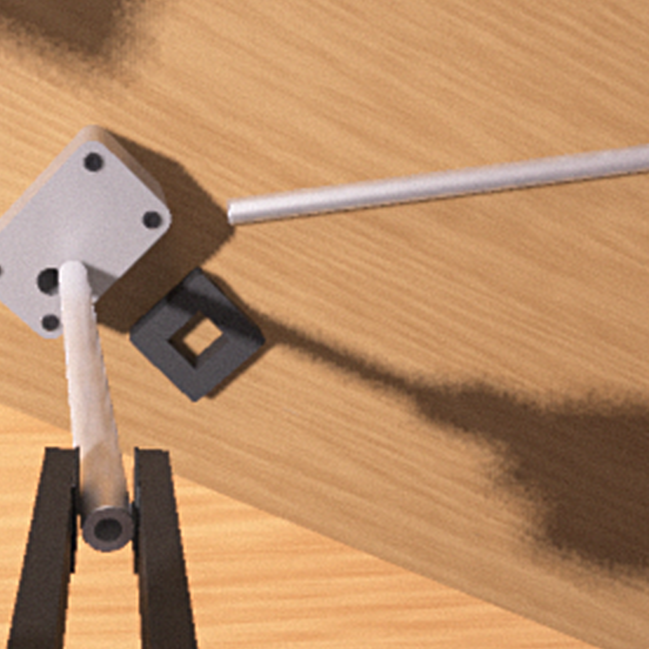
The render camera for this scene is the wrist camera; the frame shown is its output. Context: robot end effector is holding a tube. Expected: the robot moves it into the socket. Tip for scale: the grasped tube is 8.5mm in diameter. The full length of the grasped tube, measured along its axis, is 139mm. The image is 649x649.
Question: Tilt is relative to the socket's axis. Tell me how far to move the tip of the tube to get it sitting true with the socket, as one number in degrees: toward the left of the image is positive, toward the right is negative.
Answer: -4°

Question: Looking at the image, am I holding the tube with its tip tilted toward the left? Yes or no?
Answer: Yes

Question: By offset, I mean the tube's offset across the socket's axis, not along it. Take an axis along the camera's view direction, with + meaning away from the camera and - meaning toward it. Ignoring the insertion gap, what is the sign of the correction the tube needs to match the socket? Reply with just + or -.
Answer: +

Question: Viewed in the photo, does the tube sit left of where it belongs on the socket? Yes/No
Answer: No

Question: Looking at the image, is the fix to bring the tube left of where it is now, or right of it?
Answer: The fix is to bring it left.
